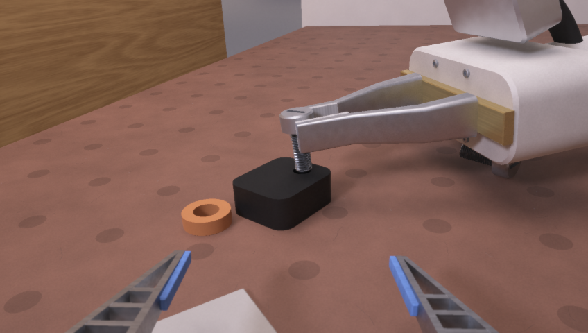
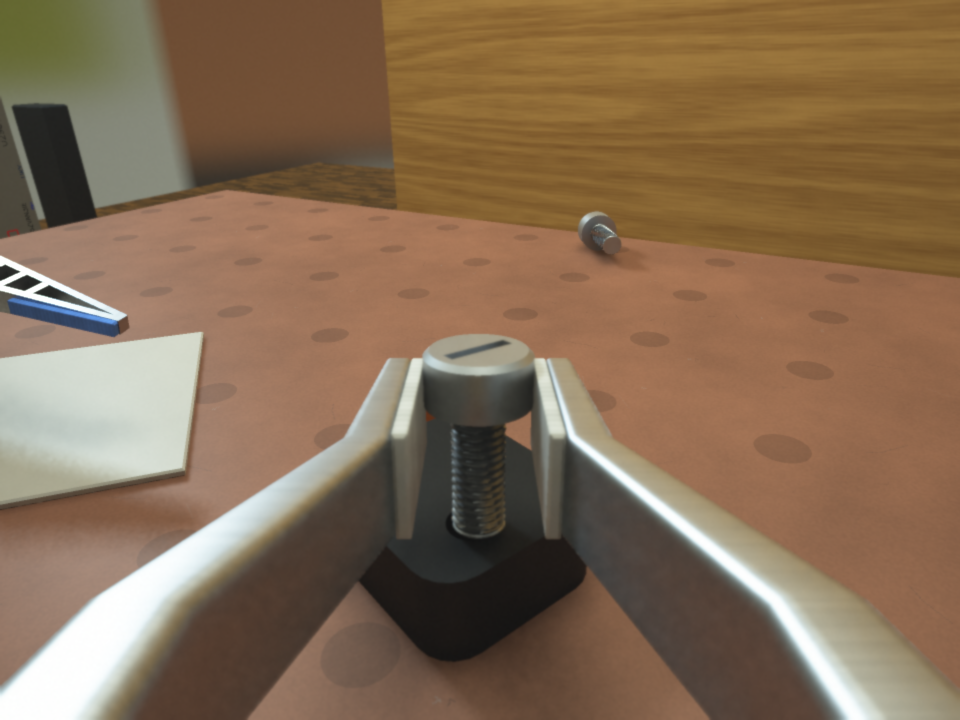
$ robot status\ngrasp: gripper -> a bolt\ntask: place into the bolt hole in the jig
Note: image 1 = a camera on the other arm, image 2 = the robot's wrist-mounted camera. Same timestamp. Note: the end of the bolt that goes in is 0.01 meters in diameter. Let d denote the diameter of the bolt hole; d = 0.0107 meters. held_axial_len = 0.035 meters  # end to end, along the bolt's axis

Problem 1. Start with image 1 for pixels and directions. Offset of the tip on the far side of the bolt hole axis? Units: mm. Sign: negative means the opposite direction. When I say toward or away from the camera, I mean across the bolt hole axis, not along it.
1

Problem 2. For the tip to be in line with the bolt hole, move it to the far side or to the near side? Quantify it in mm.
Near side, 1 mm

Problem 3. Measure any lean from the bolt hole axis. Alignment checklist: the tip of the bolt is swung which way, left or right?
right

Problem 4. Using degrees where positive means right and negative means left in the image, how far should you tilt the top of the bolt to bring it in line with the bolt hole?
5°

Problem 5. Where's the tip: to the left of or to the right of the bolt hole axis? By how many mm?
Right, 1 mm

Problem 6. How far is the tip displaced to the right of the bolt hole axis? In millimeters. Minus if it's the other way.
1
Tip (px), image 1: [304, 168]
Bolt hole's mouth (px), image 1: [302, 170]
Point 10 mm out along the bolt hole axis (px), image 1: [301, 154]
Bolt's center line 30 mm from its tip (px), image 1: [297, 119]
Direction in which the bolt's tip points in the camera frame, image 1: [0.14, 0.91, 0.39]
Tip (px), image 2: [478, 524]
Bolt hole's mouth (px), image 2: [473, 522]
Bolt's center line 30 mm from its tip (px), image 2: [478, 374]
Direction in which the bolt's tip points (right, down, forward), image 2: [0.00, 0.94, 0.34]
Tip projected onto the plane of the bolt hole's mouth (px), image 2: [478, 526]
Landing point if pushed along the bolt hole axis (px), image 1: [304, 169]
